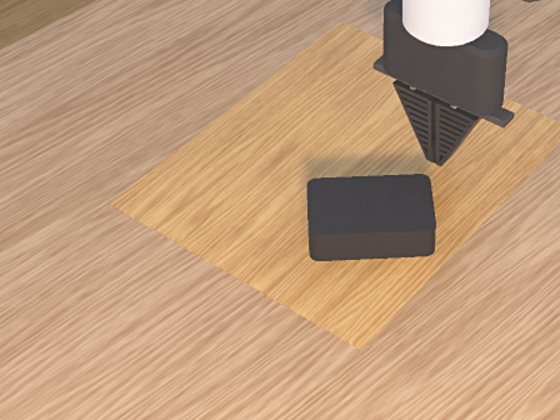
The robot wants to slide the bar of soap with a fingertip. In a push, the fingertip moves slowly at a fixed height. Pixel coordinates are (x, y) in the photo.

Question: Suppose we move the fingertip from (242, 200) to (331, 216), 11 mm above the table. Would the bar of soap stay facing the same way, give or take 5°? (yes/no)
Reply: yes
